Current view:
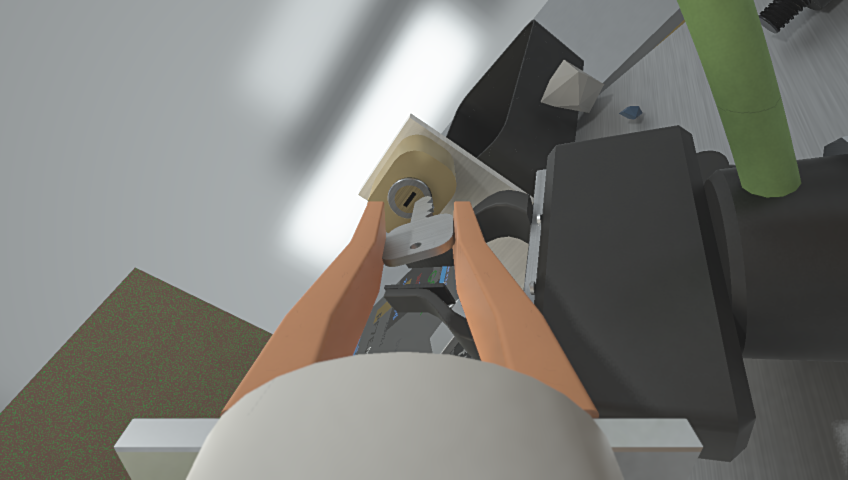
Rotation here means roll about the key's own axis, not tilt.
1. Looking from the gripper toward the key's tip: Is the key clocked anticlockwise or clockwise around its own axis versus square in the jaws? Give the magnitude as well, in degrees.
19.3° anticlockwise

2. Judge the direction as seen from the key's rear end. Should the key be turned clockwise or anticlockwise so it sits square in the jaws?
clockwise

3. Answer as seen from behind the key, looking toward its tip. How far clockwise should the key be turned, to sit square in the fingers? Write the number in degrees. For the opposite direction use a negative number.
19.3
